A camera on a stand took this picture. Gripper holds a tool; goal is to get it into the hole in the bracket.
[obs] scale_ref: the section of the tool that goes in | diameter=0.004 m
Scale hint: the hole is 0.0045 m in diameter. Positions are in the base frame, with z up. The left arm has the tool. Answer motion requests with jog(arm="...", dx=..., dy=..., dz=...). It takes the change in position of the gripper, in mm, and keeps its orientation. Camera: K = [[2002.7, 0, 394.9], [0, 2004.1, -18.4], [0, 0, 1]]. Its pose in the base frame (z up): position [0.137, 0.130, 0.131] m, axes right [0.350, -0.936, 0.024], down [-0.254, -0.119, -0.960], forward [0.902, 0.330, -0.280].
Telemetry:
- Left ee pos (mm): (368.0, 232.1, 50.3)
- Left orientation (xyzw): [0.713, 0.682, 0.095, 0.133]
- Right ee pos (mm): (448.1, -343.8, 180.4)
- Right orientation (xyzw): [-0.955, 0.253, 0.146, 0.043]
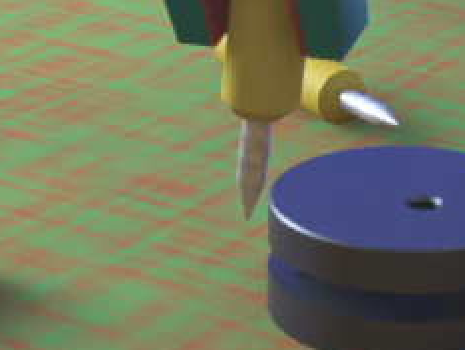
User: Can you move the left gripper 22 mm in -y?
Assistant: jog(arm="left", dx=0.0, dy=-22.0, dz=0.0)
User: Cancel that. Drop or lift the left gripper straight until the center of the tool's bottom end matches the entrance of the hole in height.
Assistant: jog(arm="left", dx=0.0, dy=0.0, dz=-4.7)
